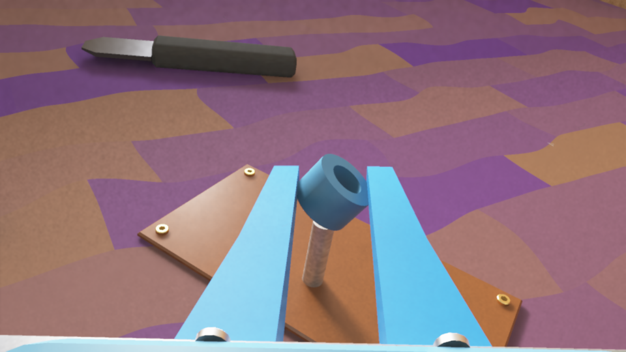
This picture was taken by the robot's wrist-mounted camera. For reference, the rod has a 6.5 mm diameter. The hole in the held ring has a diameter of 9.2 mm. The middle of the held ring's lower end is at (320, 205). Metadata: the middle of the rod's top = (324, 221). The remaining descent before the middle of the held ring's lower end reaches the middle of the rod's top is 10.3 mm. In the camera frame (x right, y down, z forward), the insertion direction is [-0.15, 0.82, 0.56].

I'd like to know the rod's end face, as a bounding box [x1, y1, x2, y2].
[313, 214, 335, 229]
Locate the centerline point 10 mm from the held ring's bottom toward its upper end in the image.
(345, 181)
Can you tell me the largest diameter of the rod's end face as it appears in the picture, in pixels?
23 px
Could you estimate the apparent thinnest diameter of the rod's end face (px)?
14 px
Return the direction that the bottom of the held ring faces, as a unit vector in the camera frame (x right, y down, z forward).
[-0.62, 0.63, 0.47]
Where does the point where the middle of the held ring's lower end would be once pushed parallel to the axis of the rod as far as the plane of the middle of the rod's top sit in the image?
(314, 234)
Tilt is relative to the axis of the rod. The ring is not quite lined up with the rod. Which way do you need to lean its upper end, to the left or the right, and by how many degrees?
To the left, 30°
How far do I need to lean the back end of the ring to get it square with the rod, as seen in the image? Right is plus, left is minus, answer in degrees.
-30°
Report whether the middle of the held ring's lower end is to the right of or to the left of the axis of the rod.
left
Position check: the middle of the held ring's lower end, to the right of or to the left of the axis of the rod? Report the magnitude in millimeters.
left, 2.0 mm
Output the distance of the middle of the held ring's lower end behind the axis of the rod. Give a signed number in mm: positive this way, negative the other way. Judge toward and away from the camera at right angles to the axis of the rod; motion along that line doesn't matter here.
-6.3
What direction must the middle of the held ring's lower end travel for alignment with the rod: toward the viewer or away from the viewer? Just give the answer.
away
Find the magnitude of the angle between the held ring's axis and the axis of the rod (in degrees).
30°
